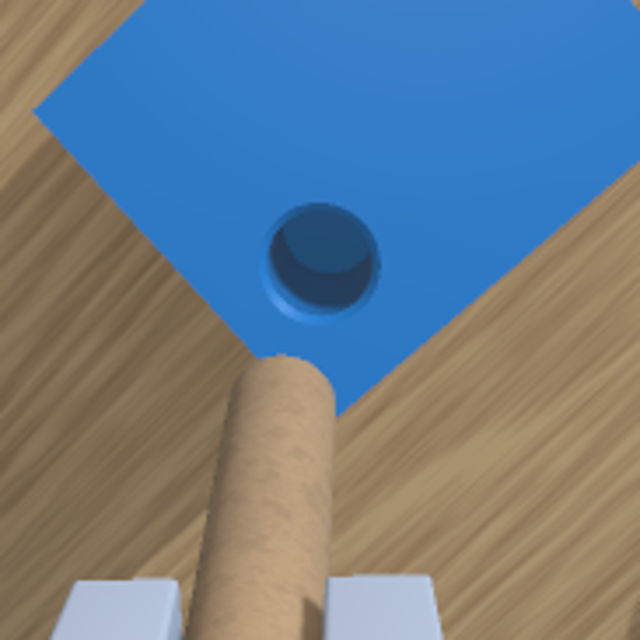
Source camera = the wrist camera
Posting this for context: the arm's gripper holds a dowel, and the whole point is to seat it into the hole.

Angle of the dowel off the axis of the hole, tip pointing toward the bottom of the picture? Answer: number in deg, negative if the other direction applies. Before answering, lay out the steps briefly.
Tip at (282, 406)
30 mm back along its center line: (268, 534)
If it were straight, that would be at (257, 496)
The difference has a component of 39.2 px toward the bottom of the picture
At about 10.71 px/mm, that's 39.2 / 10.71 = 3.7 mm
Its rear end leans asin(3.7 / 30) = 7° that way, so its tip points toward the top of the picture
Answer: -7
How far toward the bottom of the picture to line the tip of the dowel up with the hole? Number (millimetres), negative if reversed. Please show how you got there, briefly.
Tip at (282, 406), hole at (319, 264)
Gap along the axis ≈ 34.2 mm
Pushed straight in, it lands at (302, 333)
Its miss has a component of 68.8 px toward the bottom of the picture
Scale that way ≈ 8.09 px/mm
Offset = 68.8 / 8.09 = 8.5 mm
Answer: -8.5
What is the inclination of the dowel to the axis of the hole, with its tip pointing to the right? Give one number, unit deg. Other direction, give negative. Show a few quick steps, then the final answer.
Tip at (282, 406)
30 mm back along its center line: (268, 534)
If it were straight, that would be at (257, 496)
The difference has a component of 9.6 px to the right
At about 11.28 px/mm, that's 9.6 / 11.28 = 0.9 mm
Its rear end leans asin(0.9 / 30) = 2° that way, so its tip points to the left
Answer: -2
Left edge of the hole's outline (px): (266, 264)
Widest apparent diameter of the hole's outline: 107 px
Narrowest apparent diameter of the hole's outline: 105 px
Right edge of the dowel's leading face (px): (336, 406)
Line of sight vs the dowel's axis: 22°
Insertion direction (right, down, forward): [0.04, -0.35, 0.94]
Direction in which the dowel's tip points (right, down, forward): [0.01, -0.46, 0.89]
